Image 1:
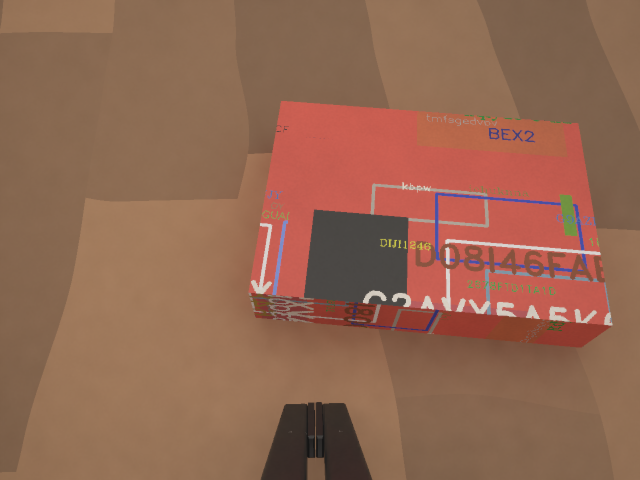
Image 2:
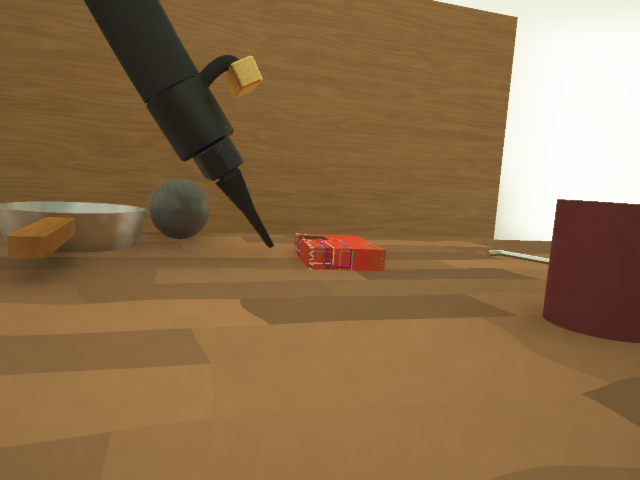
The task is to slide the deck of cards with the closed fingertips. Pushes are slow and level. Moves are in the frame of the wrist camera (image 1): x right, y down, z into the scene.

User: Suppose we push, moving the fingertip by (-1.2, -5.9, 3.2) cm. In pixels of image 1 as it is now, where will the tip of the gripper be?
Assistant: (277, 197)

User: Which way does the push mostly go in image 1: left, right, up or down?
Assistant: up

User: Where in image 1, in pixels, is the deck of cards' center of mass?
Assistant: (422, 217)

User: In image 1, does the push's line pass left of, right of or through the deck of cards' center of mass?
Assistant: Left of it

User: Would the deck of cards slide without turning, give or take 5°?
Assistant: No.

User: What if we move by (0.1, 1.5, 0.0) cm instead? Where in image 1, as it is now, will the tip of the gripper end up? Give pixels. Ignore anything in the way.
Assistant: (320, 470)
